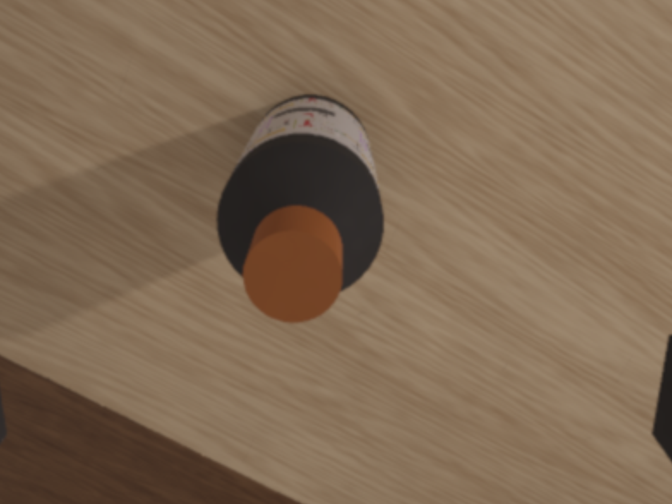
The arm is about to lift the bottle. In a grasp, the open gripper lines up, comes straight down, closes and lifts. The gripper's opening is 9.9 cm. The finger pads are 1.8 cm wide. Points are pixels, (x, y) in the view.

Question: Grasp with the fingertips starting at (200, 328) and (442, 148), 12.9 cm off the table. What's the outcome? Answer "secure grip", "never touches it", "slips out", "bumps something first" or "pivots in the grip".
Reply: secure grip
